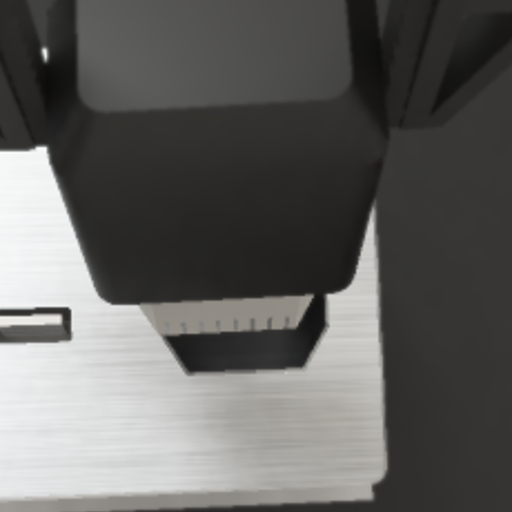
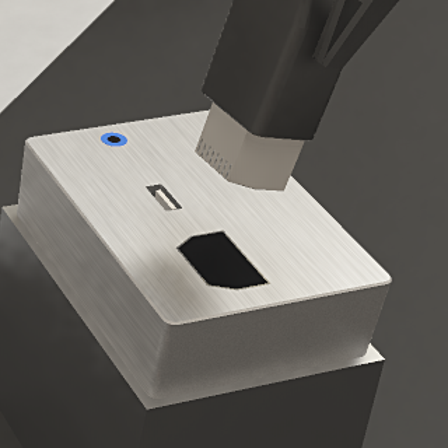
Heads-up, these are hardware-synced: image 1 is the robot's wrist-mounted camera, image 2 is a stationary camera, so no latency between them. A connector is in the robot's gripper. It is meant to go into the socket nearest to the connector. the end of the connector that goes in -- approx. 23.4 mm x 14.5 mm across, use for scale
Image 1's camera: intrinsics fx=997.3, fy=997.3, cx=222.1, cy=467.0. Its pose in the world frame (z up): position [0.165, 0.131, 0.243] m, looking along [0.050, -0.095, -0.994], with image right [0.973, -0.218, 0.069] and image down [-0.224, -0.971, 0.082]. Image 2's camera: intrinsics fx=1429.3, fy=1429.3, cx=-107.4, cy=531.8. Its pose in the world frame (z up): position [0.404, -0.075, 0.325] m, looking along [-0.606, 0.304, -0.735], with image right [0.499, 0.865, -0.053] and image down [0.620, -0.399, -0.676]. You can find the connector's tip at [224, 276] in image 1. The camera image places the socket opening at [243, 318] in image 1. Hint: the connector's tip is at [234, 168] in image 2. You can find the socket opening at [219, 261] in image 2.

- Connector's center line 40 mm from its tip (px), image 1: [214, 72]
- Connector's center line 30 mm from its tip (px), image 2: [280, 50]
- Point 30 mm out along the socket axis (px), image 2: [244, 158]
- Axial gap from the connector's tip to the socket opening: 24.4 mm
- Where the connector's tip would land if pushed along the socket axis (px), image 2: [215, 251]
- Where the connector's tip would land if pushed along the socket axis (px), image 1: [213, 311]
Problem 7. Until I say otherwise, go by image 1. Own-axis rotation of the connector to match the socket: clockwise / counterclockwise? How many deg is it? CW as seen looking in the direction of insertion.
0°
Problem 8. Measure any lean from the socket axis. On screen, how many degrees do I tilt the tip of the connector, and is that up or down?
12°, up
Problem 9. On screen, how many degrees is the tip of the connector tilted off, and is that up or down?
12°, down
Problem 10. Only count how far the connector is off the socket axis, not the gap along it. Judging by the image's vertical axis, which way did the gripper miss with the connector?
Up
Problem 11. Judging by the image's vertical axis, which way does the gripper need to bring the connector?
Down
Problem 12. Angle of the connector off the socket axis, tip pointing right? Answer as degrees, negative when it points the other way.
5
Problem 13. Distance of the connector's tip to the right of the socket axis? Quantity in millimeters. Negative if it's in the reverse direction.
-4.5
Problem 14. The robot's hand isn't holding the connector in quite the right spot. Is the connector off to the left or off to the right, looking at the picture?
It's off to the left.
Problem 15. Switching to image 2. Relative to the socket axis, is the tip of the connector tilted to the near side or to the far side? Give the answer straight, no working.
Near side
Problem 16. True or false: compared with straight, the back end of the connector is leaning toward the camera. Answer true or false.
false
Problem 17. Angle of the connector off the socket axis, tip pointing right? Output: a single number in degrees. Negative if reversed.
-8
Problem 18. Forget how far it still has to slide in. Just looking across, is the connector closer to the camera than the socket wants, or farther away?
farther away
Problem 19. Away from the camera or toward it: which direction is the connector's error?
Away from the camera.
